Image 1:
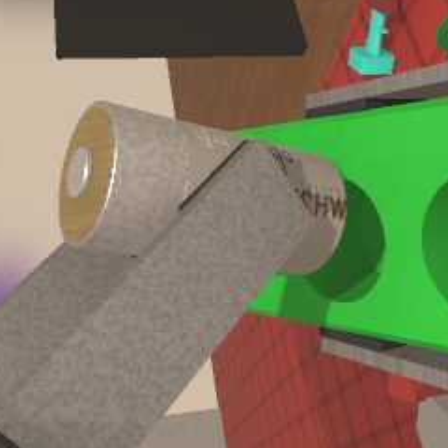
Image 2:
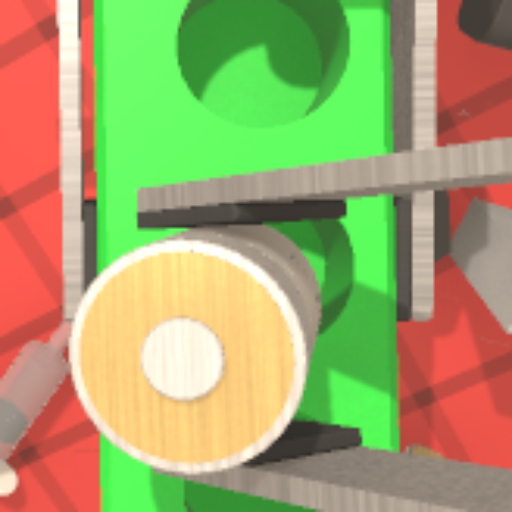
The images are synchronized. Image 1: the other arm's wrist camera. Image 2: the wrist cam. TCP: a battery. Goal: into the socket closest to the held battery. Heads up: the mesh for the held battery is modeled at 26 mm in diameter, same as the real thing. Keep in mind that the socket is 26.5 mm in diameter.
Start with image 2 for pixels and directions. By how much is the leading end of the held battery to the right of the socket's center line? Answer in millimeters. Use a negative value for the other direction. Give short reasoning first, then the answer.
Leading end at (232, 303), socket at (266, 266)
Gap along the axis ≈ 2.9 mm
Pushed straight in, it lands at (230, 302)
Its miss has a component of 36.3 px to the left
Scale that way ≈ 6.6 px/mm
Offset = 36.3 / 6.6 = 5.5 mm
=> -5.5
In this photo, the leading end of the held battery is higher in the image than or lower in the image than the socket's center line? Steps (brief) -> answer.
Leading end at (232, 303), socket at (266, 266)
Gap along the axis ≈ 2.9 mm
Pushed straight in, it lands at (230, 302)
Its miss has a component of 35.6 px toward the bottom of the picture
Scale that way ≈ 6.43 px/mm
Offset = 35.6 / 6.43 = 5.5 mm
=> lower
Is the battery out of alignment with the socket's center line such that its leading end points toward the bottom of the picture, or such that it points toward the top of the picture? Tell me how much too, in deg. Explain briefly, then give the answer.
Leading end at (232, 303)
50 mm back along its center line: (183, 357)
If it were straight, that would be at (285, 325)
The difference has a component of 34.9 px toward the bottom of the picture
At about 9.24 px/mm, that's 34.9 / 9.24 = 3.8 mm
Its back end leans asin(3.8 / 50) = 4° that way, so its leading end points toward the top of the picture
=> 4 degrees up
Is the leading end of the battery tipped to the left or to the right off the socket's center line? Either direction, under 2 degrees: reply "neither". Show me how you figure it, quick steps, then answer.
Leading end at (232, 303)
50 mm back along its center line: (183, 357)
If it were straight, that would be at (285, 325)
The difference has a component of 101.4 px to the left
At about 9.45 px/mm, that's 101.4 / 9.45 = 10.7 mm
Its back end leans asin(10.7 / 50) = 12° that way, so its leading end points to the right
=> right
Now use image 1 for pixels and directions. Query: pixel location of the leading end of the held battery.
(305, 213)
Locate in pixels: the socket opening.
(335, 239)
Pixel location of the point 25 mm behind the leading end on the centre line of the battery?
(206, 195)
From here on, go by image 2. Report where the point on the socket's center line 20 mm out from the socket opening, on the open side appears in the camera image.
(287, 268)
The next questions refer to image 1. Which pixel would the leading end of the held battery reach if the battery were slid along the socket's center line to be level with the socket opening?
(314, 212)
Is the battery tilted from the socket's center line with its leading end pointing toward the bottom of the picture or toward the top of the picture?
down
